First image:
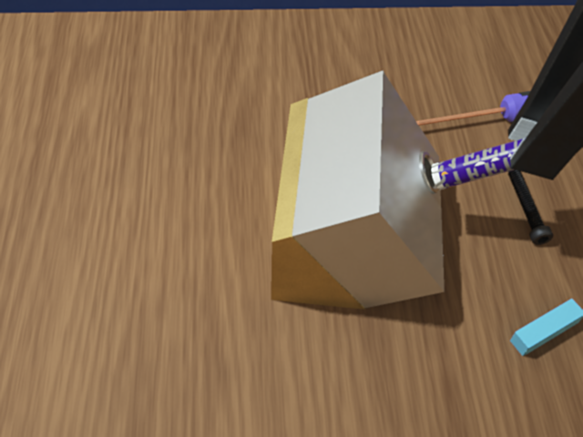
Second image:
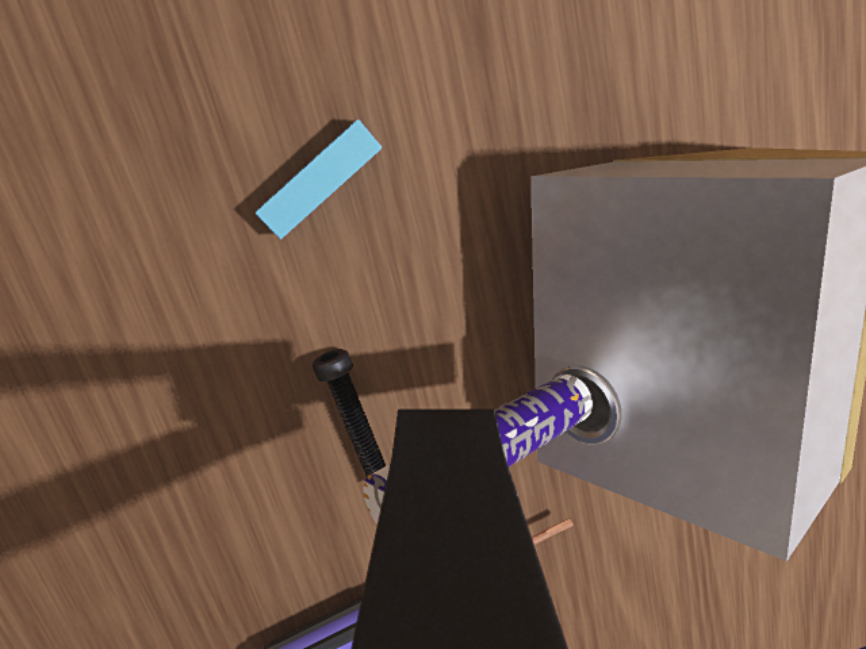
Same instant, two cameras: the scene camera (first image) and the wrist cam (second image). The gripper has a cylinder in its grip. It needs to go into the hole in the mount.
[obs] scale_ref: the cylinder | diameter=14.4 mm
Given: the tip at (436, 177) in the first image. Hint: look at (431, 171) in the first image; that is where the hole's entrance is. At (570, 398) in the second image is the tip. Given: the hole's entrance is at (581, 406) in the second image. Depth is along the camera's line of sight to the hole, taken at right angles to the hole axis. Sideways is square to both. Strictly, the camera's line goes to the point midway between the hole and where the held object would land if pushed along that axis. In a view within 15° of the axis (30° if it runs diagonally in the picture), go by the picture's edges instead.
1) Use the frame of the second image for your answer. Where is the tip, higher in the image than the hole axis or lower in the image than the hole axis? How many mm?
Higher, 4 mm
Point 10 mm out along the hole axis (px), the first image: (448, 166)
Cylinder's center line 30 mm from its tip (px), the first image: (490, 162)
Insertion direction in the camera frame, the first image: [-0.84, 0.25, 0.47]
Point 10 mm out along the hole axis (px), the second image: (561, 418)
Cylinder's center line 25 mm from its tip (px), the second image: (516, 429)
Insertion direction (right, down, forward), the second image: [0.71, -0.26, 0.65]
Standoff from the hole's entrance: 2 mm
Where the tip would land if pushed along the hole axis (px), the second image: (575, 395)
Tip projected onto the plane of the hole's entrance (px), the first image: (432, 178)
